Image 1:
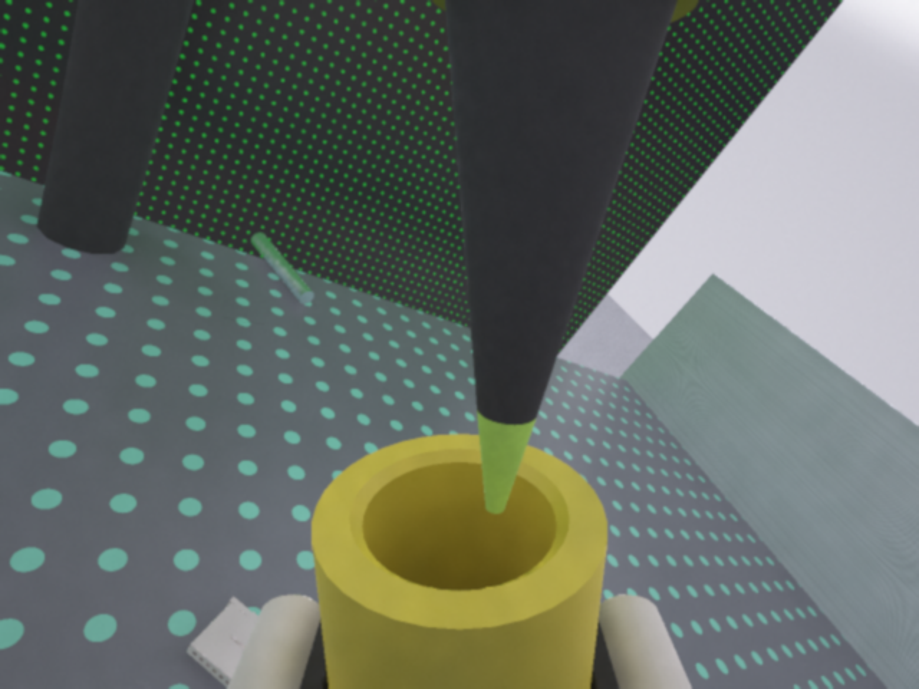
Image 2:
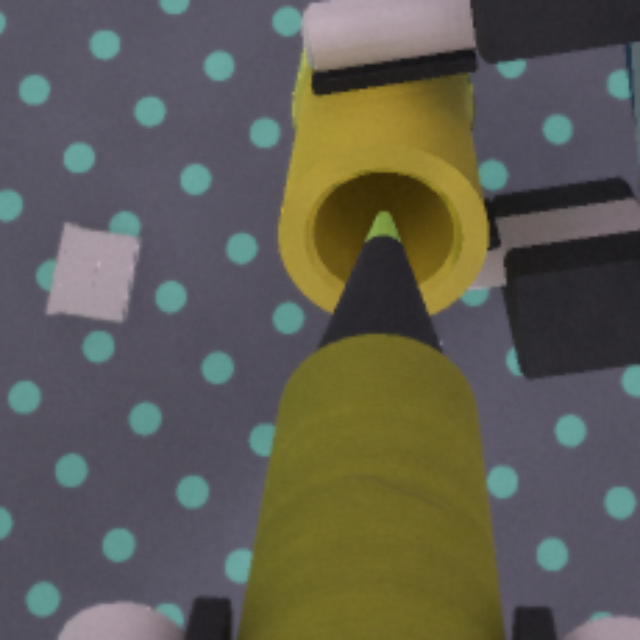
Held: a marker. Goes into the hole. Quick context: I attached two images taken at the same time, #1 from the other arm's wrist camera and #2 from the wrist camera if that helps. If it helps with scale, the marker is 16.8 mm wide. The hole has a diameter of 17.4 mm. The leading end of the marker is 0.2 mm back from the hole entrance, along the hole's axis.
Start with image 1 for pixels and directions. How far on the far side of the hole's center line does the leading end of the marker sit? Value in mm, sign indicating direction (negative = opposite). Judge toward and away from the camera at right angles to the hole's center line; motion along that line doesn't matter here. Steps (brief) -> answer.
Image 1: leading end at (494, 507), hole at (459, 505)
Image 2: leading end at (384, 217), hole at (383, 238)
Let g be the gap along the axis, d the offset away from image 1's camera, and s the offset to the right in image 1
s ≈ 3.2 mm
In image 1 it looks -0.2 mm out along the axis: 0.8 g + 0.6 d - 0.03 s = -0.2
In image 2 it looks 0.1 mm across the axis (right is positive): -0.99 d - 0.12 s = 0.1
Solving: g = 0.2 mm, d = -0.5 mm
So: -0.5
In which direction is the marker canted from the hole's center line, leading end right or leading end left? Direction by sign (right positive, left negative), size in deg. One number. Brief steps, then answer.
Leading end at (494, 507)
30 mm back along its center line: (539, 147)
If it were straight, that would be at (505, 146)
The difference has a component of 34.4 px right
At about 14.46 px/mm, that's 34.4 / 14.46 = 2.4 mm
Its back end leans asin(2.4 / 30) = 5° that way, so its leading end points left
So: -5
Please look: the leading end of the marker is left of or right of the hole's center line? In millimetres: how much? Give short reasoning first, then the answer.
Leading end at (494, 507), hole at (459, 505)
Gap along the axis ≈ 0.2 mm
Pushed straight in, it lands at (494, 509)
Its miss has a component of 35.5 px right
Scale that way ≈ 11.15 px/mm
Offset = 35.5 / 11.15 = 3.2 mm
So: right, 3.2 mm
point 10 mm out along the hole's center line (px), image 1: (459, 405)
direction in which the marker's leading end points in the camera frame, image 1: [-0.08, 0.94, 0.33]
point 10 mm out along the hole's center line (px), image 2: (383, 285)
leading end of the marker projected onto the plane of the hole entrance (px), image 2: (384, 216)
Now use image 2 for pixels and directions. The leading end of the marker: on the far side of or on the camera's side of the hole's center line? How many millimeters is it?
camera's side, 3.2 mm
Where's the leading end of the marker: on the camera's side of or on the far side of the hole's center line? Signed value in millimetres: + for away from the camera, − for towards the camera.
-3.2
